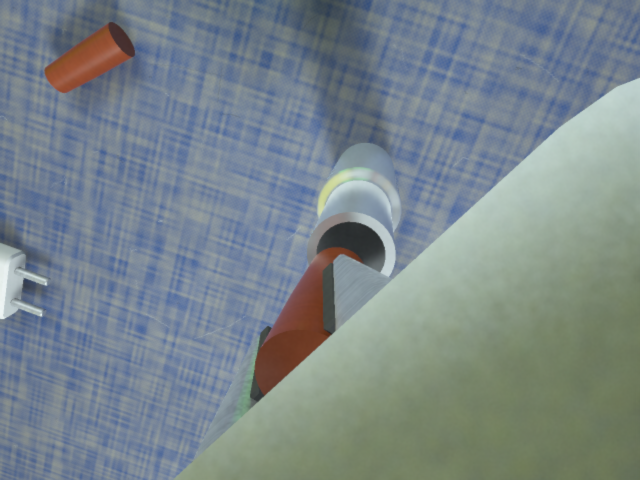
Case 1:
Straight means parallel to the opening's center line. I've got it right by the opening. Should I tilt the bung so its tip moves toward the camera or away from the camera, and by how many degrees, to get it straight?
Tip away from the camera, 2.5°
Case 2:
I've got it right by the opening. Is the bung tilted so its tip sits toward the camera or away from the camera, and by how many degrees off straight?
Tip toward the camera, 2.5°
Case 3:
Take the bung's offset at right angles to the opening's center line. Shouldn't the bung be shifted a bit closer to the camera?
Yes
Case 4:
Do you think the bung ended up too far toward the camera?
No
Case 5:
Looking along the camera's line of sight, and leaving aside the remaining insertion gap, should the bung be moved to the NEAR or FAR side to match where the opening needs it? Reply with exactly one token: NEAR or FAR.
NEAR
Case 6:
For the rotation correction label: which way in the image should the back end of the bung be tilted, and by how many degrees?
Right, 2.2°
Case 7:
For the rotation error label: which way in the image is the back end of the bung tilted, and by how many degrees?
Left, 2.2°
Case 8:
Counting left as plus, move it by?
-1.9 mm
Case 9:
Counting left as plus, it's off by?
1.9 mm
